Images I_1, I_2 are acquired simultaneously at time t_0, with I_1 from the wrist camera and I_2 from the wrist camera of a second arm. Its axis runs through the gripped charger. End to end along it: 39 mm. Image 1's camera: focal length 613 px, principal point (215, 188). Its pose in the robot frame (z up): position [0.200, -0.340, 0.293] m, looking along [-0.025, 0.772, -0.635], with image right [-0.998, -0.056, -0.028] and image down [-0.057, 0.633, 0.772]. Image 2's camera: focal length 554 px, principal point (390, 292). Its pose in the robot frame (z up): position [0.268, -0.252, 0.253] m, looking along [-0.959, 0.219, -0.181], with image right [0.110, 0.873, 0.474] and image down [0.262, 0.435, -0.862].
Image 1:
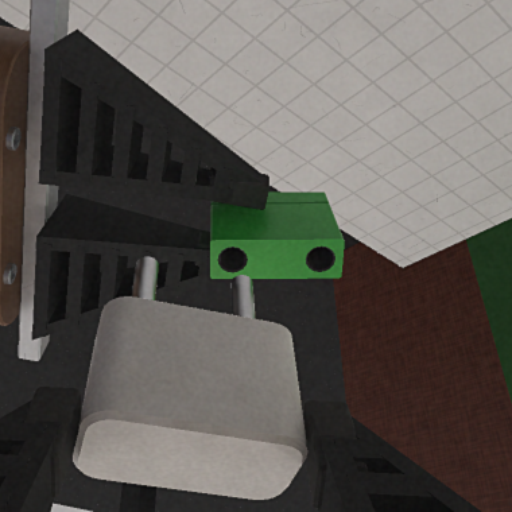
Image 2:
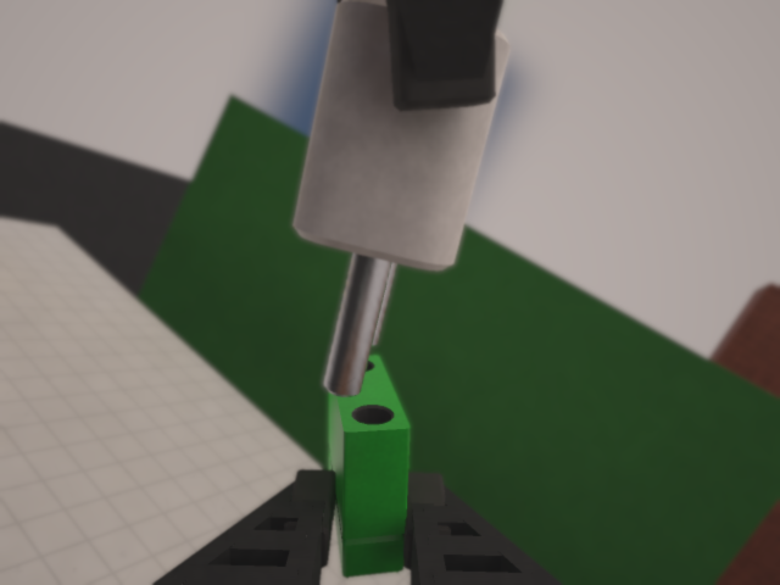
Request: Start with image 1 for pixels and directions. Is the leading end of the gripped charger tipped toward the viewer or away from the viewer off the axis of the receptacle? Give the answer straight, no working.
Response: toward
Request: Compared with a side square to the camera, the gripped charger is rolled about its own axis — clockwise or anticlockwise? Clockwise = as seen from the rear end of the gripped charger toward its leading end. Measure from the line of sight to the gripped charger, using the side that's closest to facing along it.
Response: clockwise
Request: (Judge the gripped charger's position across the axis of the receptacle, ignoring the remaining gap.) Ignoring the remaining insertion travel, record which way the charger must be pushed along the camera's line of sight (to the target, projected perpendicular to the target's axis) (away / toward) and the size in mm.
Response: Away, 5.0 mm
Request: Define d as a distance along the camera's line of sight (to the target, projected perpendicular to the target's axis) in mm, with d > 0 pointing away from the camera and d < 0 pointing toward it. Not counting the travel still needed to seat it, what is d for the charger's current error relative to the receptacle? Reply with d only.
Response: -5.0
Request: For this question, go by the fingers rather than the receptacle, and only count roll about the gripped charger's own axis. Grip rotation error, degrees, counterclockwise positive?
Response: -12°
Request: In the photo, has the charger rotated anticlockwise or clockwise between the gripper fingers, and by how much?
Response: It has rotated 12° clockwise between the fingers.
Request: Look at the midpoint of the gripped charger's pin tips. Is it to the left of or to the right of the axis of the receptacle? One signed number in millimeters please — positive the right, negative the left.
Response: -16.9
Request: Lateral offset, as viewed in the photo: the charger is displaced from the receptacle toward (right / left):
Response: Left
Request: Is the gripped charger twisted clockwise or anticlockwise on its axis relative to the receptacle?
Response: clockwise
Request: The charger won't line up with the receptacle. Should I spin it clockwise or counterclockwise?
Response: Spin it 16° counterclockwise.
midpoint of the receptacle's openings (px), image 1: (276, 259)
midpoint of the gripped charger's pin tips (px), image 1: (195, 272)
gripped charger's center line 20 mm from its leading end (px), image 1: (192, 354)
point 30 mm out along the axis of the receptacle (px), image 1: (292, 349)
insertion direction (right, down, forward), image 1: [0.00, -0.41, 0.91]
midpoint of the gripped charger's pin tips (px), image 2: (353, 363)
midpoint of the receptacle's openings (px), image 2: (364, 387)
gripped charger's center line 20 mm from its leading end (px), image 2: (388, 213)
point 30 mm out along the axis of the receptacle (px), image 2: (368, 206)
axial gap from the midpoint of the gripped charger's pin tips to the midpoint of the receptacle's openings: 11.5 mm
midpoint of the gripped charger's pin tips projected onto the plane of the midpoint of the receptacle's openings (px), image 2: (352, 442)
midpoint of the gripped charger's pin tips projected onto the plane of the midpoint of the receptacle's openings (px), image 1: (196, 243)
